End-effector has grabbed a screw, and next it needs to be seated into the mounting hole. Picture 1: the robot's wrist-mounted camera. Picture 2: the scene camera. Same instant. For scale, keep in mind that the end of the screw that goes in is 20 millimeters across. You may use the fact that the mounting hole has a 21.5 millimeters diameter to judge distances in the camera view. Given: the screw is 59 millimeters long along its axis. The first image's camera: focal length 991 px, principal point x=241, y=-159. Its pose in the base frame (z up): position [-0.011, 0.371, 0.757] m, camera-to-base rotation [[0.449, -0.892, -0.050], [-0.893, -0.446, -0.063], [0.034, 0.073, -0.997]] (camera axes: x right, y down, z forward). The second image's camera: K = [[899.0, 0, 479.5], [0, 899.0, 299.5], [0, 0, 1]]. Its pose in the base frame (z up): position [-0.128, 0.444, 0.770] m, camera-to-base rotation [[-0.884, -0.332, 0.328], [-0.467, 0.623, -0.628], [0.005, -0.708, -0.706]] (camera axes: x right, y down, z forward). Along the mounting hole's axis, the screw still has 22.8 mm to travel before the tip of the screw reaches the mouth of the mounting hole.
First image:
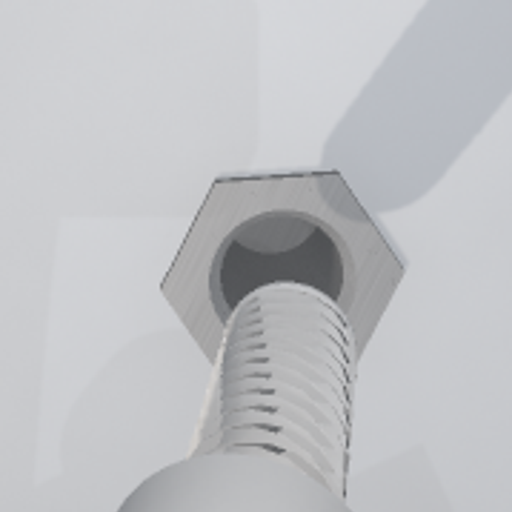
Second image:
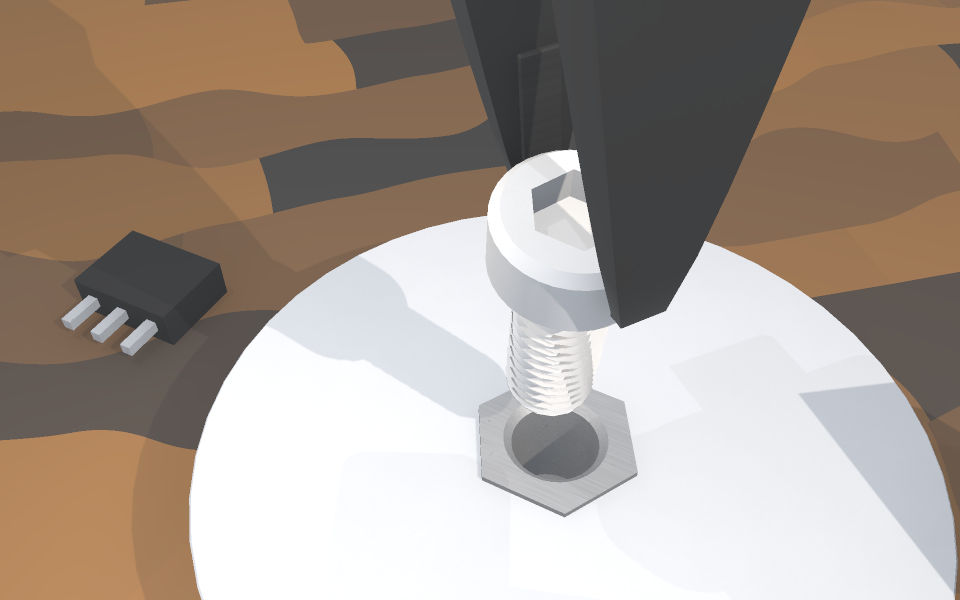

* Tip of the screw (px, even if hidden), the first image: x=291, y=341
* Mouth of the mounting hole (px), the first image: x=282, y=281
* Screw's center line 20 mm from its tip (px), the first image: x=274, y=432
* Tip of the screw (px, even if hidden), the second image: x=549, y=378
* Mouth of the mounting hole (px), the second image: x=555, y=437
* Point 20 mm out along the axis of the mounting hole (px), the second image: x=561, y=384
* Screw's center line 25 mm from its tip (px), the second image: x=559, y=318
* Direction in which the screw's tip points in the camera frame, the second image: [-0.02, 0.56, 0.83]
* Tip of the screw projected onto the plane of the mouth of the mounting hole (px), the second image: x=543, y=439
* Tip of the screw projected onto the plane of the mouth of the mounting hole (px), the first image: x=280, y=264
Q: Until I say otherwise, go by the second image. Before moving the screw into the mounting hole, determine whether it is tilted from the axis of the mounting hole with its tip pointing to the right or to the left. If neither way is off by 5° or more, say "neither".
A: neither
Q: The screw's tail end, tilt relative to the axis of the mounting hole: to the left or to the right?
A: Right
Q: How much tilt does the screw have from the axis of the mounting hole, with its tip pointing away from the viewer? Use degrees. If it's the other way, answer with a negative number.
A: 11
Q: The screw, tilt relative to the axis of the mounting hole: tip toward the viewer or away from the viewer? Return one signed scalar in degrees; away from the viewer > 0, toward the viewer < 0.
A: 11
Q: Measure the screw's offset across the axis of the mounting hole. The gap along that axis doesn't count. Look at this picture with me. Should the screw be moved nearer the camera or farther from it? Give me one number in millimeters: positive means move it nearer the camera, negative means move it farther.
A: -1 mm
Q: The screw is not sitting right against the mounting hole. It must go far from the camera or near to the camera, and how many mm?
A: Far from the camera, by 1 mm.
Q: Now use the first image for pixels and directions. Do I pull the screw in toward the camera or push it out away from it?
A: Push it out away from the camera, 3 mm.
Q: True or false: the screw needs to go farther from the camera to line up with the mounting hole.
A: True
